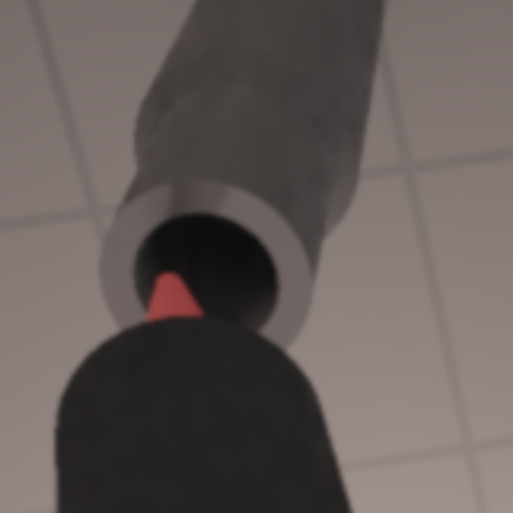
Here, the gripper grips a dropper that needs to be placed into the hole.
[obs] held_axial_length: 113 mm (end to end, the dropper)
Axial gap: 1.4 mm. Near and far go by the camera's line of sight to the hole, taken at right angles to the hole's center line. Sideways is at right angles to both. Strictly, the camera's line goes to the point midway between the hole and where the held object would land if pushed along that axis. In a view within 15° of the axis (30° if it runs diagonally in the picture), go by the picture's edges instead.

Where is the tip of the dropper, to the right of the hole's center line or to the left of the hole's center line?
left
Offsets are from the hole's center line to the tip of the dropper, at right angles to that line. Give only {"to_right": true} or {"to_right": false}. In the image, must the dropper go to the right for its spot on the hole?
{"to_right": true}
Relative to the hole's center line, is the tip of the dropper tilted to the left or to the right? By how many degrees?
9 deg left
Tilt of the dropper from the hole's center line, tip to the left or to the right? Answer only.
left
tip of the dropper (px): [169, 285]
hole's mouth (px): [206, 281]
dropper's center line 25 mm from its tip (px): [184, 379]
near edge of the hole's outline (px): [229, 218]
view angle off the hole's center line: 20 deg
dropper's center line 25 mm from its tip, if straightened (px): [134, 379]
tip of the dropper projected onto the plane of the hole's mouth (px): [171, 280]
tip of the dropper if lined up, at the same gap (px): [205, 285]
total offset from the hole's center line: 0.33 cm
